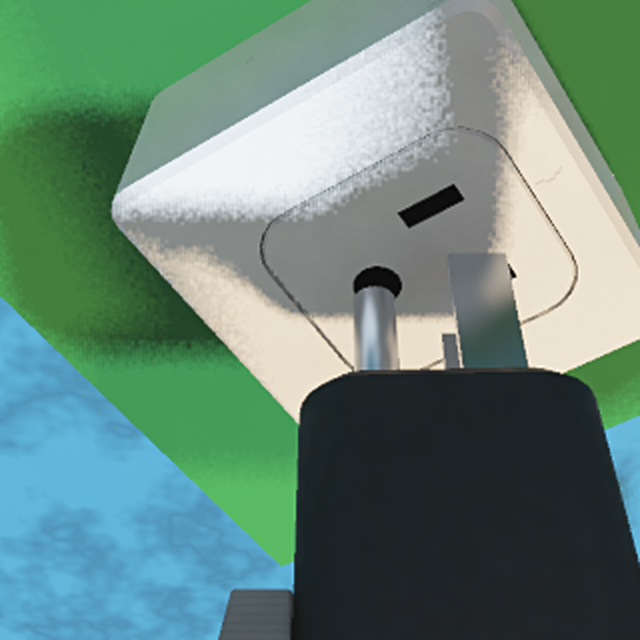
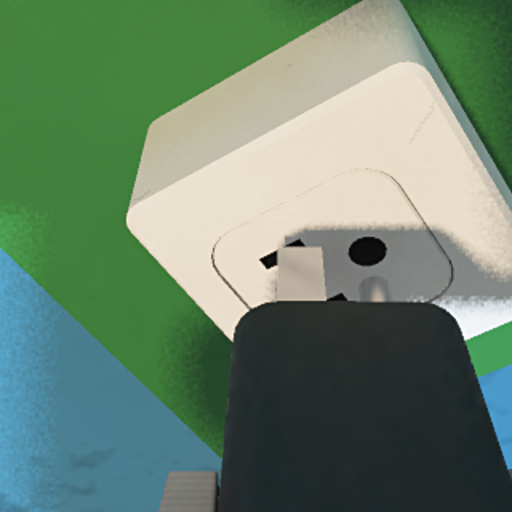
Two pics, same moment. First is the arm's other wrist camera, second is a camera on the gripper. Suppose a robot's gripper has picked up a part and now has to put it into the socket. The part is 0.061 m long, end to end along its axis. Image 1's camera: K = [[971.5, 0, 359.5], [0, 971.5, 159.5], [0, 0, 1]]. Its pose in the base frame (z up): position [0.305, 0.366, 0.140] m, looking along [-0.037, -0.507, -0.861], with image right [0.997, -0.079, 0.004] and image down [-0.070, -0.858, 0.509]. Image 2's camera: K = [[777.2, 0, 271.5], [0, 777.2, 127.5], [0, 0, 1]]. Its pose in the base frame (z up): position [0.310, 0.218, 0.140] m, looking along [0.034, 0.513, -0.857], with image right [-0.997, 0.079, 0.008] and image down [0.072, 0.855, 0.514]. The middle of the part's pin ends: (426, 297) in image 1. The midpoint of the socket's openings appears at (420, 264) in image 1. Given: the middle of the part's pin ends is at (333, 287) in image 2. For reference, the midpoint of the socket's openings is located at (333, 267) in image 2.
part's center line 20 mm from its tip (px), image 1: (442, 449)
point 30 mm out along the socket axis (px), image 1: (439, 465)
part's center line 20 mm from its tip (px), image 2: (344, 382)
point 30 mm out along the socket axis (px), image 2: (352, 435)
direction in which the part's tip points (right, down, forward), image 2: [0.01, -0.40, 0.92]
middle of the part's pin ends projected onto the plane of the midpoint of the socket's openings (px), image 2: (331, 264)
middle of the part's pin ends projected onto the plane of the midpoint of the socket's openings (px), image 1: (423, 269)

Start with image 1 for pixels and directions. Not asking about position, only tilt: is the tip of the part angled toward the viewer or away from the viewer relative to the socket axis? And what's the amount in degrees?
8° toward

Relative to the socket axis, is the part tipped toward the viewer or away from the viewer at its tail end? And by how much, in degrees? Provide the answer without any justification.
8° away

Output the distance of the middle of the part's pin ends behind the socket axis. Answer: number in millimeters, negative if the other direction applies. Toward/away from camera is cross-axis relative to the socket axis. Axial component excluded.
1

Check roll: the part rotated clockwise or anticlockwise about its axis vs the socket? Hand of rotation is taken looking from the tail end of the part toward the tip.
clockwise

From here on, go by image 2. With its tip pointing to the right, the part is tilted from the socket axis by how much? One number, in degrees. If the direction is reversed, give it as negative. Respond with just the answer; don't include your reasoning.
0
